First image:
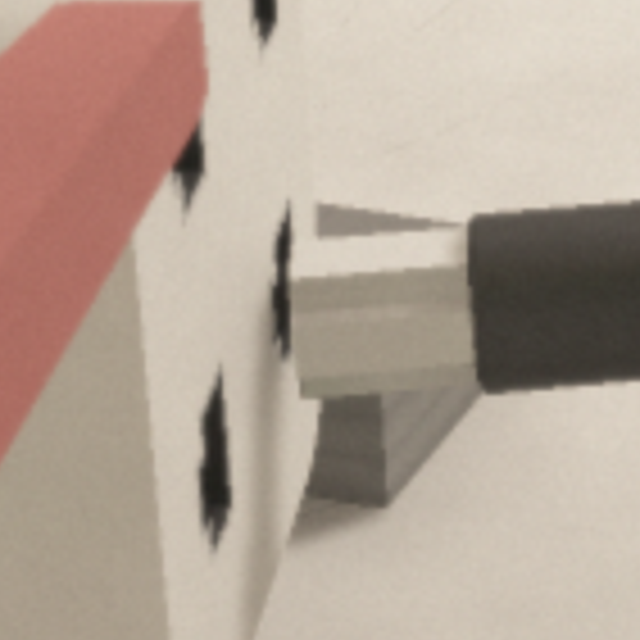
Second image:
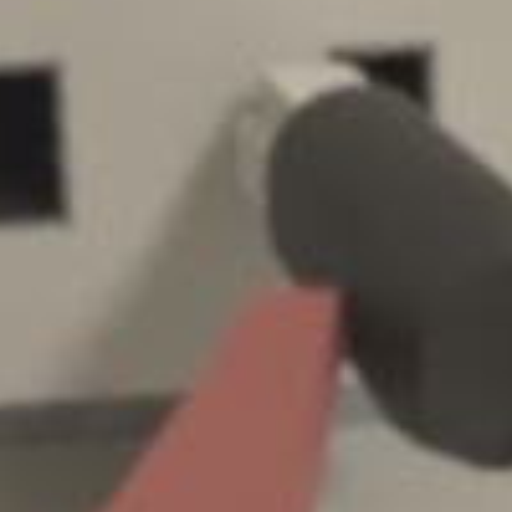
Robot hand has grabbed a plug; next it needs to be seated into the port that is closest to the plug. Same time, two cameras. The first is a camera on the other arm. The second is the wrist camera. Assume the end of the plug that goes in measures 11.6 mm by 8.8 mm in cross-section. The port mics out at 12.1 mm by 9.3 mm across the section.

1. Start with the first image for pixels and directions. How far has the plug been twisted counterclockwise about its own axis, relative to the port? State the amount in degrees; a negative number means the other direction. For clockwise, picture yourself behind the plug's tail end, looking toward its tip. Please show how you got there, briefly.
Across its tip, its midline runs from (288, 260) to (301, 380)
Matched to the port, that would run from (288, 259) to (301, 380)
So it's rolled about 1° counterclockwise
Final answer: +1

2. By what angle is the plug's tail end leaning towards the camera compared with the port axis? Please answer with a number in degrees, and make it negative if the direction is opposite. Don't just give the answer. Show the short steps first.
If it were straight, the plug would be seen about 79° from end-on
It's seen about 85° from end-on
Its tail end leans 85 - 79 = 6° farther from the camera, so its tip points closer to the camera
Final answer: -6

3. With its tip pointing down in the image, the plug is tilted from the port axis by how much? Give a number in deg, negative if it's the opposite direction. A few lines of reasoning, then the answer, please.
Tip at (295, 320)
20 mm back along its center line: (533, 299)
If it were straight, that would be at (532, 322)
The difference has a component of 22.2 px up in the image
At about 11.8 px/mm, that's 22.2 / 11.8 = 1.9 mm
Its tail end leans asin(1.9 / 20) = 5° that way, so its tip points down in the image
Final answer: +5

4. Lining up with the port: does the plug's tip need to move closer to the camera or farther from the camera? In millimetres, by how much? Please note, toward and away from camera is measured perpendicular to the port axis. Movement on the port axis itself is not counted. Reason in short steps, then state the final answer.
The first image: tip at (295, 320), port at (286, 285)
The second image: tip at (306, 138), port at (382, 127)
Let g be the gap along the axis, d the offset away from the first image's camera, and s the offset downward in the first image
s ≈ 3.0 mm
In the first image it looks 0.9 mm out along the axis: 0.98 g + 0.19 d = 0.9
In the second image it looks -1.6 mm out along the axis: 0.31 g + 0.74 d + 0.6 s = -1.6
Solving: g = 2.0 mm, d = -5.4 mm
Final answer: Farther, 5.4 mm
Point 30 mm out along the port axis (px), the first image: (633, 287)
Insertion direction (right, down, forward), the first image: [-1.00, -0.01, -0.04]
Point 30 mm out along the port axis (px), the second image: (440, 259)
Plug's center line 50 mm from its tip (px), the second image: (510, 366)
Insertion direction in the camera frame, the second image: [-0.19, -0.34, 0.92]
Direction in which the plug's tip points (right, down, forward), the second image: [-0.32, -0.30, 0.90]
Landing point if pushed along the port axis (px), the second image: (304, 131)
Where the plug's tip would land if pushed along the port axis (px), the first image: (272, 320)

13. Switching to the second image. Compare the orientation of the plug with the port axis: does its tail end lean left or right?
Right

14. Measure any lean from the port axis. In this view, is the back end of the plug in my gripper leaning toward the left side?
No
